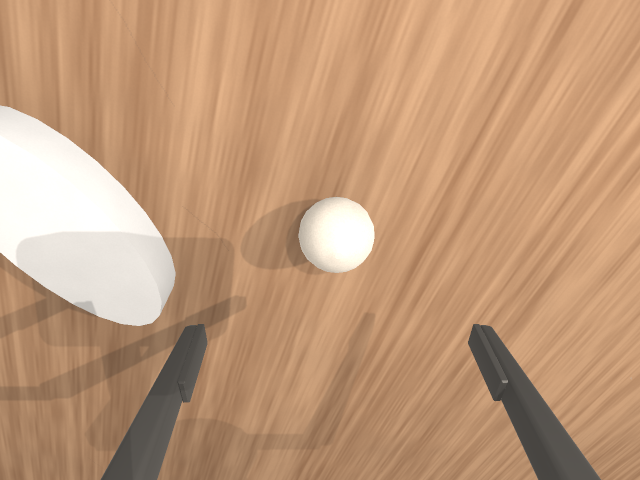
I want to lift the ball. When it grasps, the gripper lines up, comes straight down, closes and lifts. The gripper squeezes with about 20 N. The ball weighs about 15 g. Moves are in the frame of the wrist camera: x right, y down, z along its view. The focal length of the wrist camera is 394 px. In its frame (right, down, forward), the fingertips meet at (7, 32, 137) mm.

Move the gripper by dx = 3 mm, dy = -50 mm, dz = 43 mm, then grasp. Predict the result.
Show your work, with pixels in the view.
Open fingertips: (239, 200) and (440, 202)
Their height above the table: 19 mm
Way in: clear.
The fingers overlap it by 10 mm from their tips.
They meet a corner or a slope.
That's too steep for friction to hold.
Answer: It slips out as the fingers close.
